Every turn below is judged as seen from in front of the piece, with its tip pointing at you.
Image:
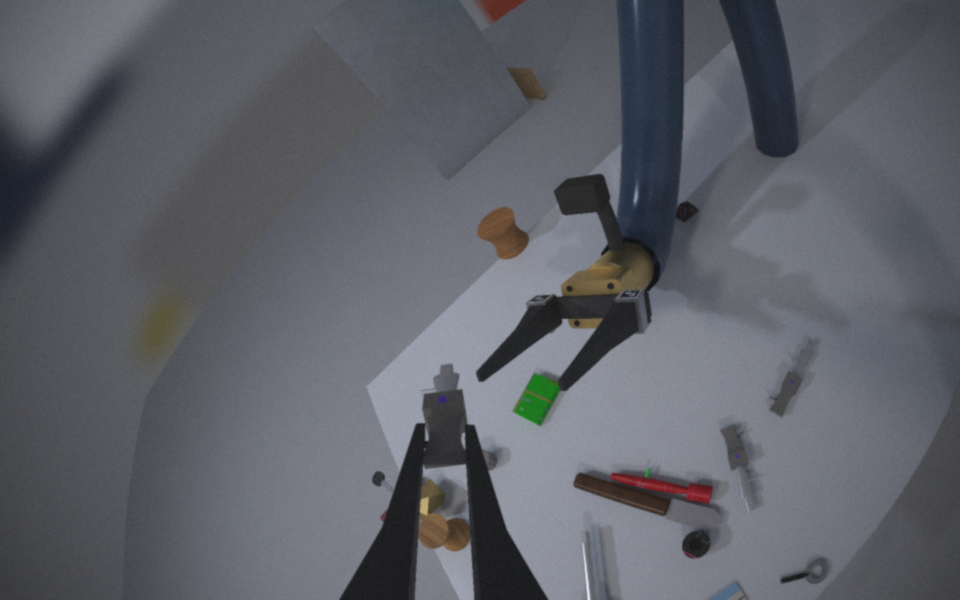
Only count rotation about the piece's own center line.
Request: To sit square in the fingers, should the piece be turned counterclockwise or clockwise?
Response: Counterclockwise
